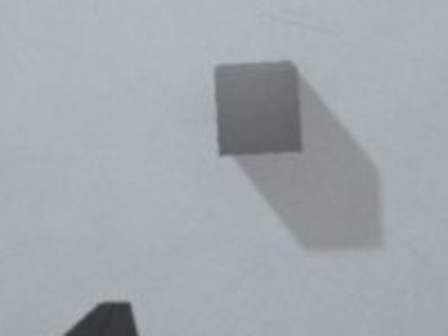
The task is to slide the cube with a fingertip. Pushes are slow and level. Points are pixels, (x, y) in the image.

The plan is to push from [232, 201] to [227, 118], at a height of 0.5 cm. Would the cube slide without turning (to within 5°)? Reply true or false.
false

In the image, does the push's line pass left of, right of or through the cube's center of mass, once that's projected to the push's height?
Left of it

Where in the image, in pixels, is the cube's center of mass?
[256, 105]

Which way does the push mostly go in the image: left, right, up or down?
up
